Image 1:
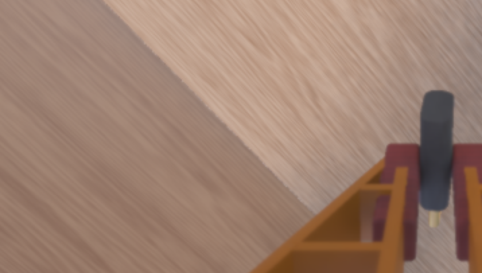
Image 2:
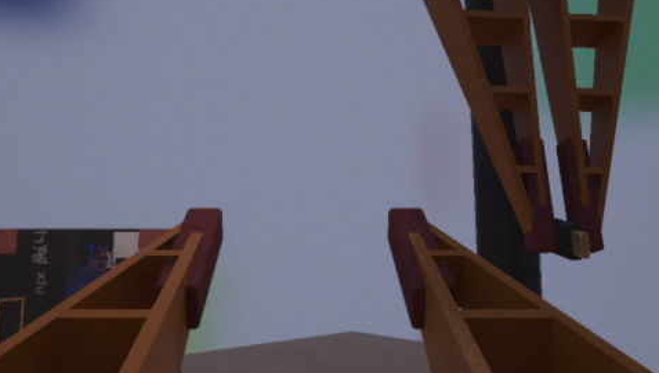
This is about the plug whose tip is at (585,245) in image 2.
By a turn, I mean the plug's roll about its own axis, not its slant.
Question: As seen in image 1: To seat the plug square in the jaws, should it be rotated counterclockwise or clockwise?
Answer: Counterclockwise

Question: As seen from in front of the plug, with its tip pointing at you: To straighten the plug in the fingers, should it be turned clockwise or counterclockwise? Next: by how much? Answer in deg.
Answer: 6 degrees clockwise

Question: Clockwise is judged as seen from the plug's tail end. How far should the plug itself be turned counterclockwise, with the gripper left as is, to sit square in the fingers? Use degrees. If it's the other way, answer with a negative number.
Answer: 6
